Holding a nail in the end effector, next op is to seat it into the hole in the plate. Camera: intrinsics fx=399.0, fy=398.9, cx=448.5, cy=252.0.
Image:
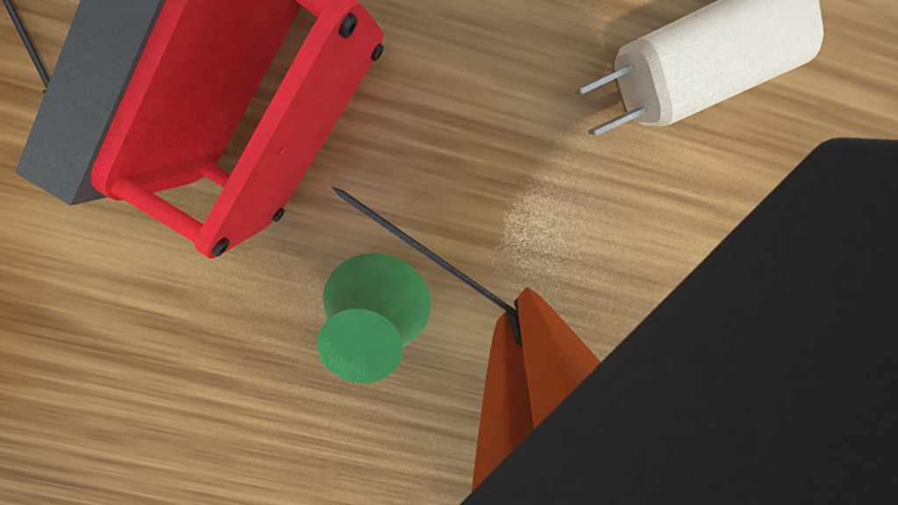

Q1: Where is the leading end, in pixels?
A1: [331, 186]
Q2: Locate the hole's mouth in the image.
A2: [280, 151]
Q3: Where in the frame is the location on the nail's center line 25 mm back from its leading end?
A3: [411, 242]
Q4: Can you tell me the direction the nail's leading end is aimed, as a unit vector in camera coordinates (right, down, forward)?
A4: [-0.81, -0.56, -0.18]
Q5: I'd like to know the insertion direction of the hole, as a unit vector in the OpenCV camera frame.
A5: [-0.81, -0.56, -0.19]
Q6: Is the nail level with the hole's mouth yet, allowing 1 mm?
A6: no
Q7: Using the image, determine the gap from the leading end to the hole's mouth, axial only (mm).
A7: 14.9
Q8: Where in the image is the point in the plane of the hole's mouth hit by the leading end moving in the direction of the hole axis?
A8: [280, 151]
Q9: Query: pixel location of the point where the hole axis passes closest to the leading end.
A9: [332, 186]
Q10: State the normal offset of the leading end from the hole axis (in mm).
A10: 0.2
